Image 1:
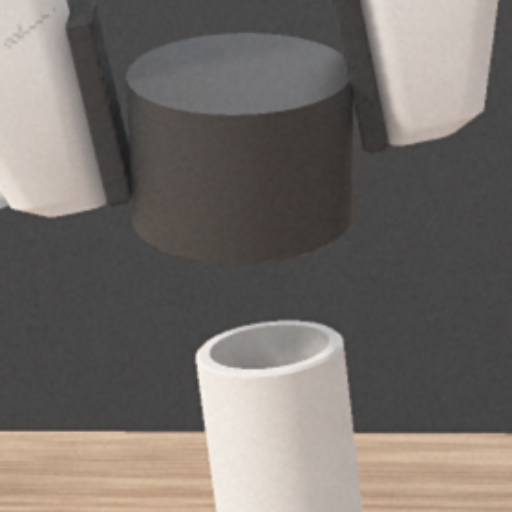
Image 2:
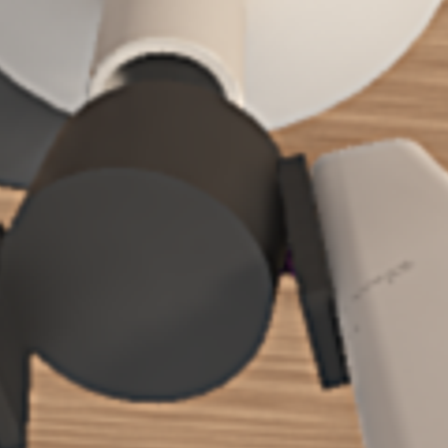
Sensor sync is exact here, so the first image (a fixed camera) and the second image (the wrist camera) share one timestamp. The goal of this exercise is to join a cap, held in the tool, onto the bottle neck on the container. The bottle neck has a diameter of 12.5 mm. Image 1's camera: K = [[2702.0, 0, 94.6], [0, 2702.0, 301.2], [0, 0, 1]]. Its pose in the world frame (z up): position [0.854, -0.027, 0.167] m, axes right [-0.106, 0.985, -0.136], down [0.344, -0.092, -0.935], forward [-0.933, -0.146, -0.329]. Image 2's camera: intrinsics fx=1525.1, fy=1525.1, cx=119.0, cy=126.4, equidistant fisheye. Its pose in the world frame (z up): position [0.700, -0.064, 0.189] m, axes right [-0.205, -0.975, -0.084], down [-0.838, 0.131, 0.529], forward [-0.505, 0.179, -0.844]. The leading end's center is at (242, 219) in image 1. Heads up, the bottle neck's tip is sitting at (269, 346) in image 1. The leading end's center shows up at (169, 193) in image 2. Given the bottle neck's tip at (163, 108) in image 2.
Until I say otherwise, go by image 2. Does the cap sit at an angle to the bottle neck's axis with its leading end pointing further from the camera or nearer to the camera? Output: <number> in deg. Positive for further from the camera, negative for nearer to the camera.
4
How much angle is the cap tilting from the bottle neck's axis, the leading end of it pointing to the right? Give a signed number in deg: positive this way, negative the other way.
7
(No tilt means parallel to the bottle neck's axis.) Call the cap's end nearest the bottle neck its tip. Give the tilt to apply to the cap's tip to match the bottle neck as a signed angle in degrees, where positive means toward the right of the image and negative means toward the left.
-7°
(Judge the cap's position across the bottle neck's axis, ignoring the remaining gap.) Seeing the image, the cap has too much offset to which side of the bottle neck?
The right
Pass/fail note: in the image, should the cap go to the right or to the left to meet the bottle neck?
To the left
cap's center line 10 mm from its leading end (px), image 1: (239, 107)
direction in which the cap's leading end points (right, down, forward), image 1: [0.04, 0.90, 0.44]
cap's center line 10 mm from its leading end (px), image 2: (142, 266)
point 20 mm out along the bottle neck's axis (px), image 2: (146, 261)
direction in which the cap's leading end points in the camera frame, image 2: [0.21, -0.45, 0.87]
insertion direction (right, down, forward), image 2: [0.08, -0.53, 0.84]
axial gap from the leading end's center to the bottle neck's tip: 11.3 mm
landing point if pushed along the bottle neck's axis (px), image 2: (177, 112)
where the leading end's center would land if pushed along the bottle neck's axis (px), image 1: (257, 345)
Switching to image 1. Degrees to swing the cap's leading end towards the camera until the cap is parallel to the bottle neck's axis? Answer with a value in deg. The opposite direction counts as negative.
6
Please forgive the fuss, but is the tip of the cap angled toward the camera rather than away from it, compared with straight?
No
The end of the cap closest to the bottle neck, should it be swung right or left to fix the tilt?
It should be swung right.
